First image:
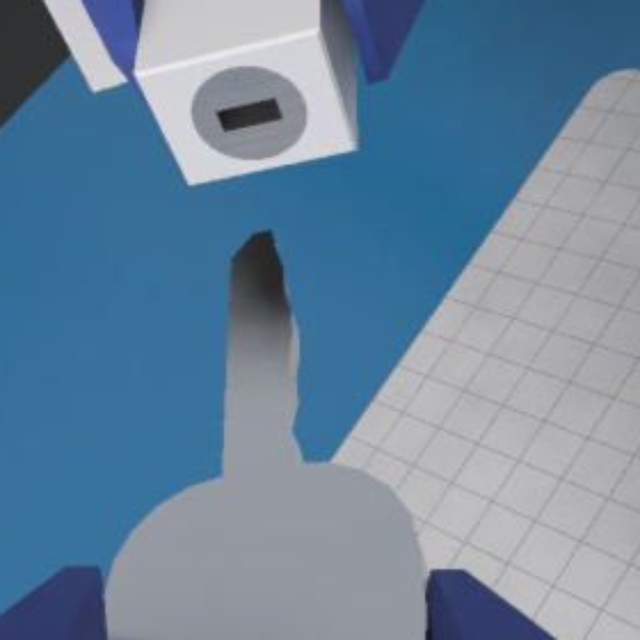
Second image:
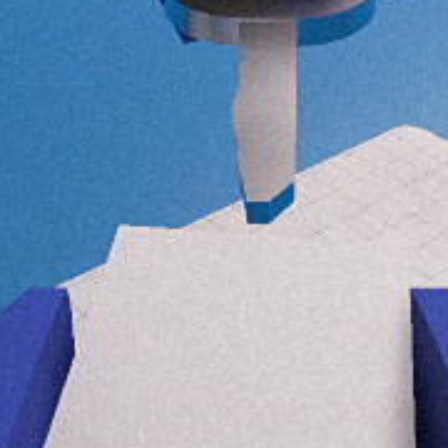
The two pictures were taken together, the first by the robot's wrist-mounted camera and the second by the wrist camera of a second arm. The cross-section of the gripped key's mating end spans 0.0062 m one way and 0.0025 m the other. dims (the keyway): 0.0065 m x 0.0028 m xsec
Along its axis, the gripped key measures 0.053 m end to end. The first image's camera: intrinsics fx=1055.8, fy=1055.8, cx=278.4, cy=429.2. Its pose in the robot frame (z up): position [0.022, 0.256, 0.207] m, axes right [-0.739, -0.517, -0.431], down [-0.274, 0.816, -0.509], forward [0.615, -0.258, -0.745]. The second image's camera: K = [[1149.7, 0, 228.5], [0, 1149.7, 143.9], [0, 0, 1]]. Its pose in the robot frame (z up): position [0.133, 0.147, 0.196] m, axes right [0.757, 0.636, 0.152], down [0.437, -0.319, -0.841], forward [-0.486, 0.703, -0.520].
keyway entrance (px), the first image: [249, 115]
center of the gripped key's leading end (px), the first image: [265, 241]
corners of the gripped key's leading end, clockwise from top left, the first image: [252, 233], [271, 229], [278, 248], [260, 252]
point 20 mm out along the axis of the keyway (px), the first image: [240, 256]
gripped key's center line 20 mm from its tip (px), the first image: [264, 394]
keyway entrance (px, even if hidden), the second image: [261, 322]
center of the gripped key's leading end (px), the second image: [257, 212]
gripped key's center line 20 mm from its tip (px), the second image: [264, 81]
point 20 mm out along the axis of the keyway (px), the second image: [282, 171]
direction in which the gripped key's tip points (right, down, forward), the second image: [-0.05, 0.59, -0.80]
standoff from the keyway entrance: 16.6 mm
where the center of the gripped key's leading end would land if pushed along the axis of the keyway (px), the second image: [236, 342]
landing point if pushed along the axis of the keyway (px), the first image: [270, 126]
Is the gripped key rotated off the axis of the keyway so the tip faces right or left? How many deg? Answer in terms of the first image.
1.3 degrees left
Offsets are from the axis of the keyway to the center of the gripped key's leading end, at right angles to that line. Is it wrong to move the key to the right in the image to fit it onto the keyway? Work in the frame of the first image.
Yes
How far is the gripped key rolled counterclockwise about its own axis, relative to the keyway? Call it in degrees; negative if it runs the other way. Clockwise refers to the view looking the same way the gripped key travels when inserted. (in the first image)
-0.8
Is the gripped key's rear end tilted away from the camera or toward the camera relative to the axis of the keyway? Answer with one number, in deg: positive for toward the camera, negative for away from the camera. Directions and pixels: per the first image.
6.3
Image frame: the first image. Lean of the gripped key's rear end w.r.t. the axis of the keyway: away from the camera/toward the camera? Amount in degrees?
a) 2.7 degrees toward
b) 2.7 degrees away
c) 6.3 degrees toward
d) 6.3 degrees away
c
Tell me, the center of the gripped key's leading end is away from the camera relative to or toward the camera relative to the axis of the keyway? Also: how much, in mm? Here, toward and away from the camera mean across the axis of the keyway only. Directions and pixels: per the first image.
1.3 mm away
